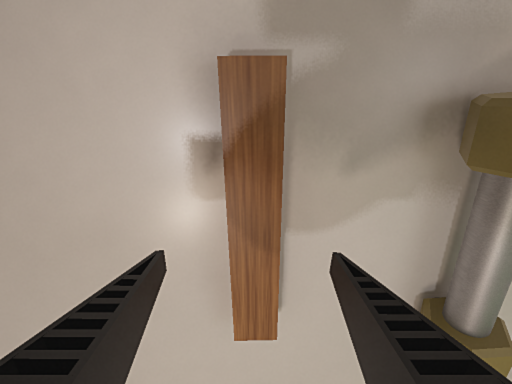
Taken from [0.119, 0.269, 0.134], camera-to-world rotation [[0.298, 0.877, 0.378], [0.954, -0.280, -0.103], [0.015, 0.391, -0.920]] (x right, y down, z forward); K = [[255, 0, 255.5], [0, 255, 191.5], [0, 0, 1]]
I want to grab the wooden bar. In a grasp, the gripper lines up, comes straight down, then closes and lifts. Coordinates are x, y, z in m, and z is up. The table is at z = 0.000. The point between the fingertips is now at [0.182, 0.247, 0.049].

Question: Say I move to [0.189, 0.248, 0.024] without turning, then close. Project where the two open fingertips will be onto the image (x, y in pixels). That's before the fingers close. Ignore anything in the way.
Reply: [187, 237] and [320, 239]

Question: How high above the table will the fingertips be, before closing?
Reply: 0.024 m

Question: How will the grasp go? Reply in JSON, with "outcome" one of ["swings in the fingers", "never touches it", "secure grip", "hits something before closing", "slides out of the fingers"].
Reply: {"outcome": "never touches it"}
